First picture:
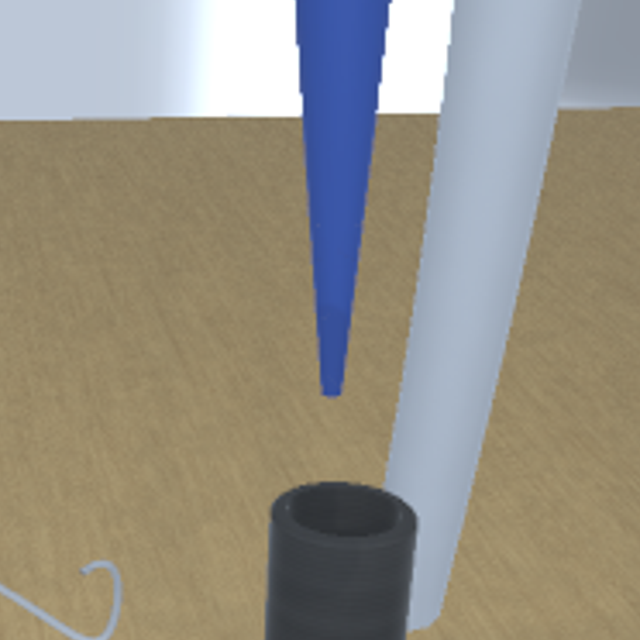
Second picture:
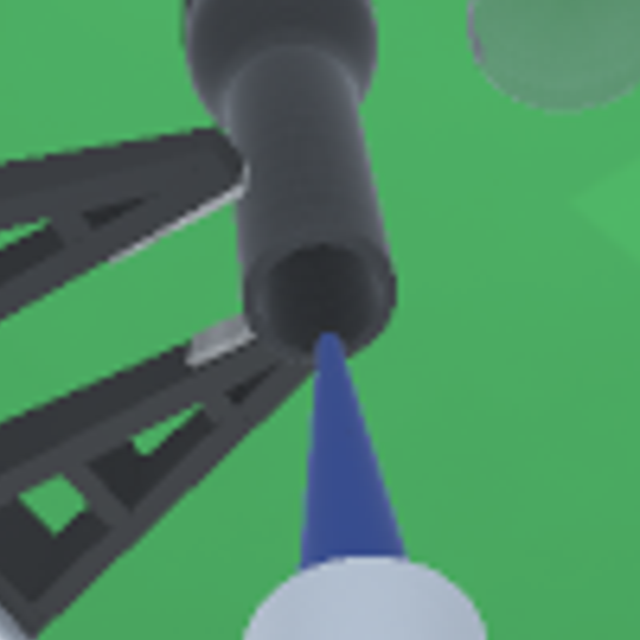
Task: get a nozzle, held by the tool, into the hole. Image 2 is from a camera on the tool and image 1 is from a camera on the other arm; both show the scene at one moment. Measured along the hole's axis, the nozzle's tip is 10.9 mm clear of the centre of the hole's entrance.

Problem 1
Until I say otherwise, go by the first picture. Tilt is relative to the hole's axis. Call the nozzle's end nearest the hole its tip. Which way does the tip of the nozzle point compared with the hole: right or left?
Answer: Right

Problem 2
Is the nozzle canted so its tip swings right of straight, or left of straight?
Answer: Right

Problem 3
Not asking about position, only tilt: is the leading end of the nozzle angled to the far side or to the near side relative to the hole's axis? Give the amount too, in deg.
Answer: 1° to the far side

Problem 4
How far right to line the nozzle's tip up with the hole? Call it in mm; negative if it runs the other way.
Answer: 1.8
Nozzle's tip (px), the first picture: [331, 393]
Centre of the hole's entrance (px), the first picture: [343, 510]
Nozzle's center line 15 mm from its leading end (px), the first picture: [336, 221]
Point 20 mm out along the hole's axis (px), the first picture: [359, 294]
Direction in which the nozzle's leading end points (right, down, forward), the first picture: [0.04, 0.92, 0.38]
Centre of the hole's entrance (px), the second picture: [319, 299]
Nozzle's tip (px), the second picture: [329, 343]
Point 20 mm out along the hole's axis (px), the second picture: [338, 424]
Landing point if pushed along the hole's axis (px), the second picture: [319, 279]
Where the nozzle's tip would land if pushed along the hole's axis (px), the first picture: [324, 505]

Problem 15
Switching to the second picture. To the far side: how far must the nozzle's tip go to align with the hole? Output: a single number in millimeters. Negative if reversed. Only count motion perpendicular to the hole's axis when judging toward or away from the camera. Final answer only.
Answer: 1.9

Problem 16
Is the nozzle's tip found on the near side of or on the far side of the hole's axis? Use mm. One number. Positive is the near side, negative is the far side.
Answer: 1.9
